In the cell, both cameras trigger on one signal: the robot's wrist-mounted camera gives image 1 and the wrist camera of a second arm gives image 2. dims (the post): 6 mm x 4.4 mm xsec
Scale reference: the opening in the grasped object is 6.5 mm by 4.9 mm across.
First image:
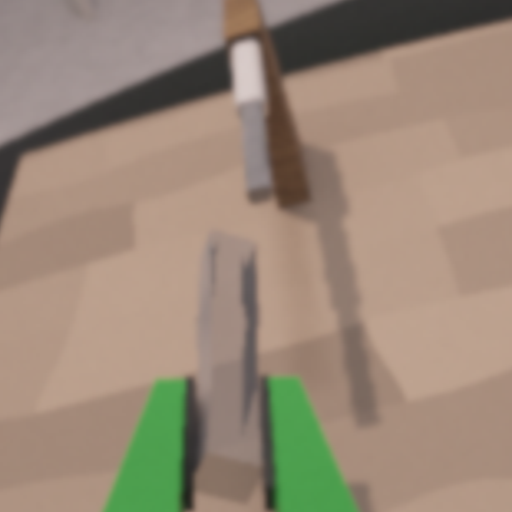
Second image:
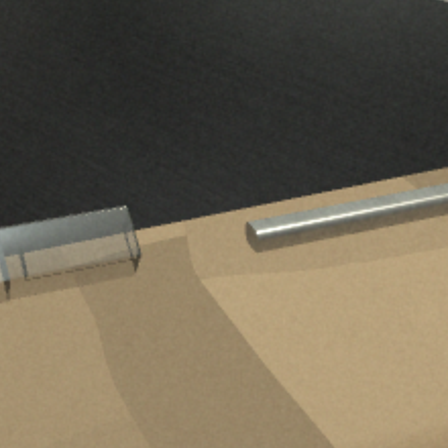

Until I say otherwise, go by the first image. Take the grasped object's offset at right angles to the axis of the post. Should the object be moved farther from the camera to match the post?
No
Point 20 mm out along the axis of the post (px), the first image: [263, 239]
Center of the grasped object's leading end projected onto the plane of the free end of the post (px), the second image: [235, 220]
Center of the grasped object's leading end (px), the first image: [227, 250]
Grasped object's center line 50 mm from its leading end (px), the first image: [227, 398]
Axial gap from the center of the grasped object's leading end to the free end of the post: 19.6 mm
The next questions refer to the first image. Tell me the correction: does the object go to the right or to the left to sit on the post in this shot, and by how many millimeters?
To the right, 7.9 millimeters
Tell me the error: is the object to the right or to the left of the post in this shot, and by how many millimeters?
To the left, 7.9 millimeters
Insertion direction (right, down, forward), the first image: [0.01, -0.66, 0.75]
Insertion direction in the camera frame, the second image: [0.94, -0.18, 0.30]
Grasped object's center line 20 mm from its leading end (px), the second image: [20, 261]
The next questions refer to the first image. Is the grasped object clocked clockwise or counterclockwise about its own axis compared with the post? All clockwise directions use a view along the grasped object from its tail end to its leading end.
Clockwise
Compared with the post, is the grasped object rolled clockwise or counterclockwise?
Clockwise
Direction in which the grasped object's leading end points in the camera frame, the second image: [0.94, -0.18, 0.29]
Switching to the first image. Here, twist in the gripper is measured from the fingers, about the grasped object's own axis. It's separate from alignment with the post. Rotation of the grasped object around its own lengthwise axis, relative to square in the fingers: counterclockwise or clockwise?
Clockwise
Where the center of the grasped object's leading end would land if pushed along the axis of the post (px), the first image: [226, 207]
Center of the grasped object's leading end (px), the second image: [131, 240]
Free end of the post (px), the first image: [259, 195]
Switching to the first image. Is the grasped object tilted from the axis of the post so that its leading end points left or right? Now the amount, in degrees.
Right, 1°
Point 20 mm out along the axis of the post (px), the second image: [143, 258]
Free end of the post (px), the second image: [252, 237]
